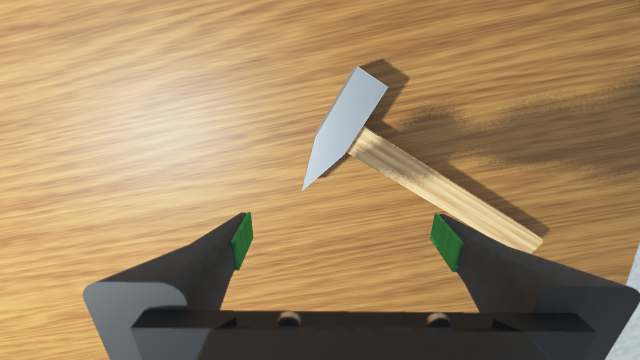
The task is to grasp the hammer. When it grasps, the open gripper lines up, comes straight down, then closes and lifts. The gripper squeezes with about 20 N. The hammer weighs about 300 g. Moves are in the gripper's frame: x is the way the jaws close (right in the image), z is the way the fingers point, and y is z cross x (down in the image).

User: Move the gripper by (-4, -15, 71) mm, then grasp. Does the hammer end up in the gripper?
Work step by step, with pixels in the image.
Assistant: Open fingertips: (269, 153) and (387, 154)
Their height above the table: 13 mm
Way in: a finger hits the hammer at (392, 146).
Answer: No

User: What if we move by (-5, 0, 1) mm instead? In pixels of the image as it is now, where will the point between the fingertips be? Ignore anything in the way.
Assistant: (331, 223)

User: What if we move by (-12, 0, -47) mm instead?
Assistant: (313, 312)
